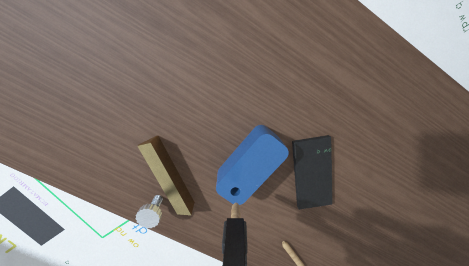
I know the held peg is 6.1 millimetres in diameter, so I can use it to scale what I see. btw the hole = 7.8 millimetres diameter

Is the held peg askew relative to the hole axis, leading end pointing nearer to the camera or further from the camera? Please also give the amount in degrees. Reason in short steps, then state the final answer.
If it were straight, the held peg would be seen about 36° from end-on
It's seen about 35° from end-on
Its rear end leans 36 - 35 = 1° nearer to the camera, so its leading end points further from the camera
Answer: 1° further
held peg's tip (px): (236, 204)
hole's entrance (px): (235, 191)
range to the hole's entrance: 16.9 cm
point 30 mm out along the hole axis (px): (236, 217)
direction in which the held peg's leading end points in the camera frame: [0.02, -0.28, 0.96]
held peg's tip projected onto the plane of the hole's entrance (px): (235, 191)
